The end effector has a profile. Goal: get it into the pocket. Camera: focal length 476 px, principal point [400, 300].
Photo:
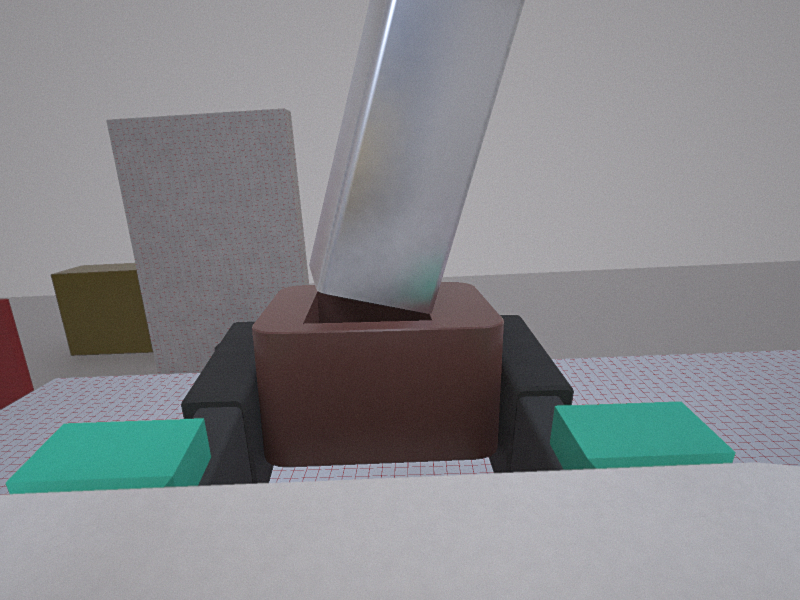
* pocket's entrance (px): [368, 304]
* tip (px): [366, 287]
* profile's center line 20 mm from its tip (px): [395, 177]
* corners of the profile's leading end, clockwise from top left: [308, 263], [404, 283], [434, 314], [317, 292]
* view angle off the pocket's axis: 74°
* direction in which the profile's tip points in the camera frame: [-0.26, 0.94, 0.23]
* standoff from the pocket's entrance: 3 mm
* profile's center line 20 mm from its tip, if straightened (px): [363, 173]
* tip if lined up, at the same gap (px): [368, 287]
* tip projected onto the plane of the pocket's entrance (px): [367, 304]

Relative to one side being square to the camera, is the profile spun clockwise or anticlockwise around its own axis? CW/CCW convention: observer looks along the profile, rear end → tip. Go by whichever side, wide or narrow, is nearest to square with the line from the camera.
anticlockwise

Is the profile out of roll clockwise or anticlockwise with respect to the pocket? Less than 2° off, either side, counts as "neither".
anticlockwise

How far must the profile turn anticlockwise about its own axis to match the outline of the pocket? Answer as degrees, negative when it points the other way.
-11

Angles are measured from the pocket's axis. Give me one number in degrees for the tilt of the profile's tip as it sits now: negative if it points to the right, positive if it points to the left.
+16°

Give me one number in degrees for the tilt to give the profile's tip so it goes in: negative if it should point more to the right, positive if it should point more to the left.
-16°
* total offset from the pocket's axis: 0 mm
